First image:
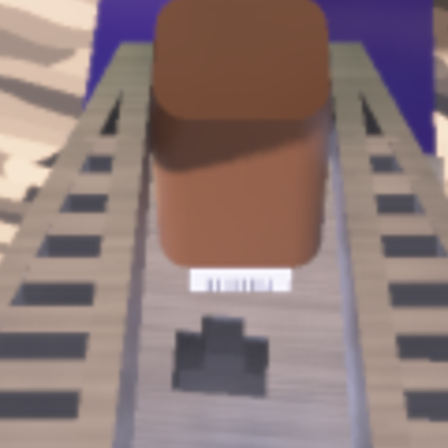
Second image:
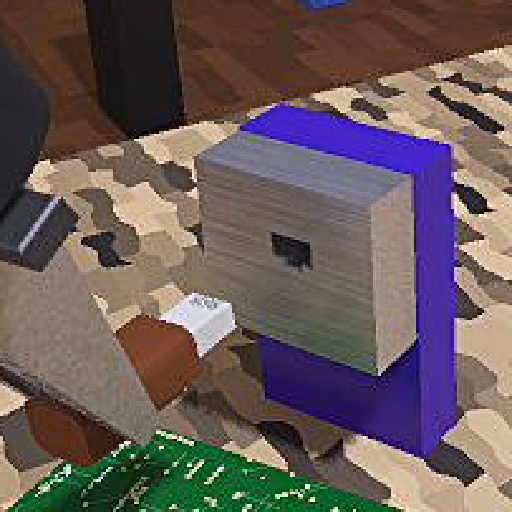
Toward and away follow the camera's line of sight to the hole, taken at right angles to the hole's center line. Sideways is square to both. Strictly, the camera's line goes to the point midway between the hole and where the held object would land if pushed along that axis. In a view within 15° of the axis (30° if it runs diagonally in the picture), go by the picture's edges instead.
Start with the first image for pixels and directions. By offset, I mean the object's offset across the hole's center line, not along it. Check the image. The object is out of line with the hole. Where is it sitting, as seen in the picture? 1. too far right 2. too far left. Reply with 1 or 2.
1
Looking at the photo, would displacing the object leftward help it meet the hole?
Yes
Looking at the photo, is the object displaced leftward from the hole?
No
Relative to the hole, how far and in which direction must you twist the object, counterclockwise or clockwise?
Twist it 4° clockwise.
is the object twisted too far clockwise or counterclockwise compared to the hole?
counterclockwise
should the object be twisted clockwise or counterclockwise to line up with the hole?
clockwise
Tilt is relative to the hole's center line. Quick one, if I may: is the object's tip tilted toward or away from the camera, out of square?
Toward
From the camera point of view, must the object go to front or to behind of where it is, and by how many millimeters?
To front, 3 mm
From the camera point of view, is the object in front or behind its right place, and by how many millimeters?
Behind, 3 mm
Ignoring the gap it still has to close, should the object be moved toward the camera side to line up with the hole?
Yes
